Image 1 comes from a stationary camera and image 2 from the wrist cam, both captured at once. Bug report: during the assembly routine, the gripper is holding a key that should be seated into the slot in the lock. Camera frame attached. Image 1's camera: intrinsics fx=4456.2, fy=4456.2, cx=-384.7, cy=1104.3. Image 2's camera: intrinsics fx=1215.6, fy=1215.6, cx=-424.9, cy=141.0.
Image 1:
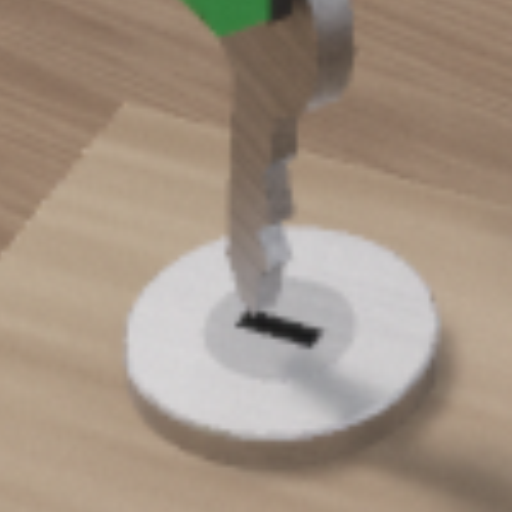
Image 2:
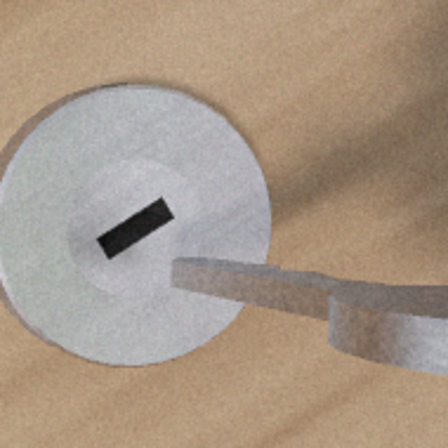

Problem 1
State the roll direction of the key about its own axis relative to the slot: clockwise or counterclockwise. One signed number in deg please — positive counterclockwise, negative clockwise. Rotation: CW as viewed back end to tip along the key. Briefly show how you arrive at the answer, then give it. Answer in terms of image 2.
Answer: Across its tip, its midline runs from (188, 282) to (188, 256)
Matched to the slot, that would run from (195, 279) to (182, 259)
So it's rolled about 33° clockwise
Final answer: -33

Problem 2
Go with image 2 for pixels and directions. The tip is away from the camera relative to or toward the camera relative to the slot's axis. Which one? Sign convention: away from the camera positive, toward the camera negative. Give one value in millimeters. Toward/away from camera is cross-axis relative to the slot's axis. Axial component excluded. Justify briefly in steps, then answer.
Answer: Image 2: tip at (188, 269), slot at (135, 228)
Image 1: tip at (258, 302), slot at (279, 328)
Let g be the gap along the axis, d the offset away from image 2's camera, and s the offset downward in image 2
s ≈ 2.3 mm
In image 2 it looks 5.2 mm out along the axis: 0.47 g + 0.88 d - 0.02 s = 5.2
In image 1 it looks 2.4 mm out along the axis: 0.75 g - 0.65 d - 0.13 s = 2.4
Solving: g = 6.0 mm, d = 2.8 mm
Final answer: 2.8

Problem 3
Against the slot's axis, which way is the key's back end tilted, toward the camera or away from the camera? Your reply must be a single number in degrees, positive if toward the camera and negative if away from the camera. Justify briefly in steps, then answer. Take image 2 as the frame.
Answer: If it were straight, the key would be seen about 30° from end-on
It's seen about 34° from end-on
Its back end leans 34 - 30 = 4° away from the camera, so its tip points toward the camera
Final answer: -4
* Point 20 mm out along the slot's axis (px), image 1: (269, 148)
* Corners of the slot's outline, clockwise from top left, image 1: (248, 308), (325, 331), (311, 349), (234, 326)
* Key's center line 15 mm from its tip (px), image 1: (264, 168)
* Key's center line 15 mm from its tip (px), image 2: (305, 291)
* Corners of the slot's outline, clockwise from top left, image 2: (95, 238), (161, 196), (175, 218), (108, 260)
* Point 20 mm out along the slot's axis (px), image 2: (261, 262)
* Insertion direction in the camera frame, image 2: [-0.04, -0.06, 1.00]
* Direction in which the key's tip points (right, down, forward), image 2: [-0.11, -0.01, 0.99]
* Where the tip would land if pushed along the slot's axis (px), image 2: (154, 258)
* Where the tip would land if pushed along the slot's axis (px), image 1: (261, 354)
